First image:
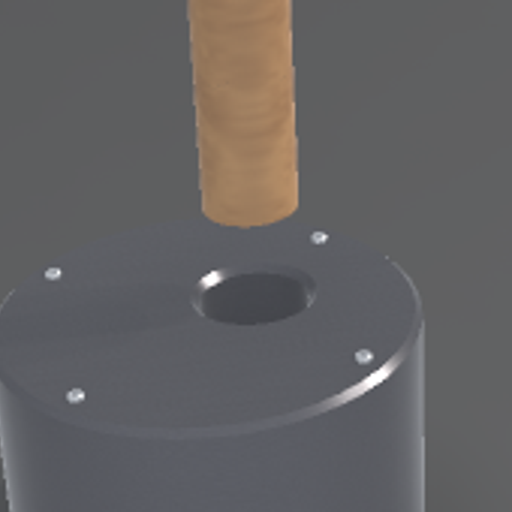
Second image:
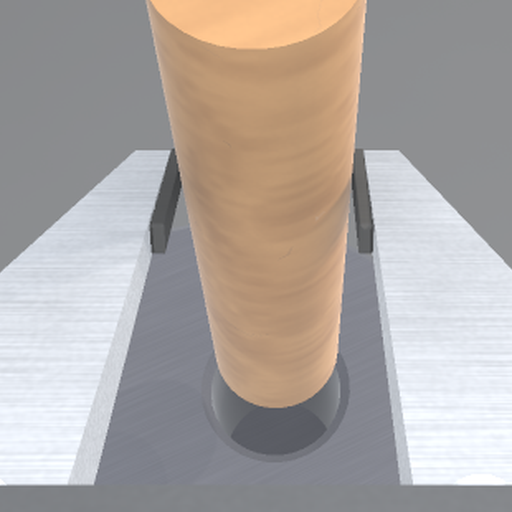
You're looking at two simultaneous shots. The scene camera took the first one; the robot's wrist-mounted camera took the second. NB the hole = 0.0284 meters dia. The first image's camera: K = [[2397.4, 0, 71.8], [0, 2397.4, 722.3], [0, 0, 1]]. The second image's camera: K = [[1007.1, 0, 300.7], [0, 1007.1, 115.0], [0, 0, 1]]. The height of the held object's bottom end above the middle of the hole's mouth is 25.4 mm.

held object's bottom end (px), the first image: x=250, y=204
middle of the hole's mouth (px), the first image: x=253, y=293
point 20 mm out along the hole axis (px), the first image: x=249, y=222
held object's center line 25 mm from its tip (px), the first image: x=244, y=110
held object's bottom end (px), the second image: x=276, y=347
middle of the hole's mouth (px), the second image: x=275, y=386
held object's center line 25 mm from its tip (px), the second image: x=273, y=295
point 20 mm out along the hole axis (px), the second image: x=273, y=353
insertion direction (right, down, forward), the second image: [0.00, 0.55, 0.83]
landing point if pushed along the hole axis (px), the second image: x=279, y=389
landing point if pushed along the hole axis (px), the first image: x=255, y=294
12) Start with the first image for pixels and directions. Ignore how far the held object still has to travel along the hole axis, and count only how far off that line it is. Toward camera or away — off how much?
0.9 mm toward the camera.
